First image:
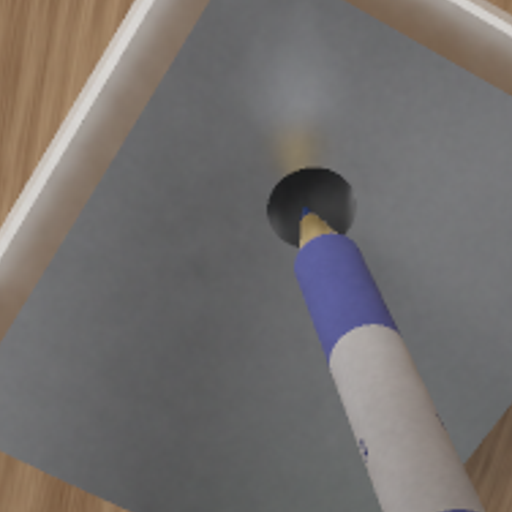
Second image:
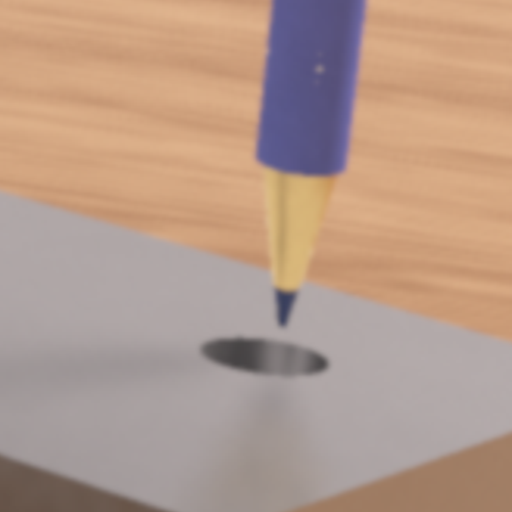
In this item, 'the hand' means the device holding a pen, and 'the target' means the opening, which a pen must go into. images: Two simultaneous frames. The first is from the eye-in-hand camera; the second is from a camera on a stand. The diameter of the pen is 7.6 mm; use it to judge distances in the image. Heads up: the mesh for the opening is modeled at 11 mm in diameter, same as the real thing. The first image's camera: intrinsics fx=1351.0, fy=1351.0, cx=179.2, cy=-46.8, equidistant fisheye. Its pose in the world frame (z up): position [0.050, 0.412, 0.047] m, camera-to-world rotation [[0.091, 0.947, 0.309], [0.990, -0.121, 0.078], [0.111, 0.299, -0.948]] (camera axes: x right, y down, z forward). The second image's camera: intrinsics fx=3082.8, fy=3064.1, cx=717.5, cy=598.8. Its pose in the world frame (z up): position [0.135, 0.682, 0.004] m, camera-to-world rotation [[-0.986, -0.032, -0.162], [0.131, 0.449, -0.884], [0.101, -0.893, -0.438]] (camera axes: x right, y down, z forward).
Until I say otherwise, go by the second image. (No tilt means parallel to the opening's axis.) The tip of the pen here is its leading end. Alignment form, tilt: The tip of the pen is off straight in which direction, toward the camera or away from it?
The tip is off straight by 5° away from the camera.
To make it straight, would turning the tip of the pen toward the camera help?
Yes
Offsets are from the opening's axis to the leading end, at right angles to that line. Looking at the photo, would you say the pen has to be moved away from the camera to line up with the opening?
No
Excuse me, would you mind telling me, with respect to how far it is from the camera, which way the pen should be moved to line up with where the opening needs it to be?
Nearer the camera
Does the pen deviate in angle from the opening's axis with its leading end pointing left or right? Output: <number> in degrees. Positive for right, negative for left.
0
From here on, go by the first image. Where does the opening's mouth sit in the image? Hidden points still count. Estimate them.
[312, 208]
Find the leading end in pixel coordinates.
[305, 209]
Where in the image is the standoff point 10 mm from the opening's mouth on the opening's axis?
[319, 244]
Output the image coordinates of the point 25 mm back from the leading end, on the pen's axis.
[347, 309]
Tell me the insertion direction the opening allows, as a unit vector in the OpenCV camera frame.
[0.00, -0.24, 0.97]
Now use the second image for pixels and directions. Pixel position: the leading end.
[282, 325]
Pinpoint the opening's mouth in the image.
[265, 356]
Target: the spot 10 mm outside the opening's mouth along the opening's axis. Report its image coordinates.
[278, 242]
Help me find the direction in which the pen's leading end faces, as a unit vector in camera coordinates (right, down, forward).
[-0.16, 0.90, 0.41]
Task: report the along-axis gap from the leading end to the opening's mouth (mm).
3
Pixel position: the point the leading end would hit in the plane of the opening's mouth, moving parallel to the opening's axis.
[278, 354]
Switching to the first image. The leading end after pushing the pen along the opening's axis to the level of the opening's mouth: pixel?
[303, 200]
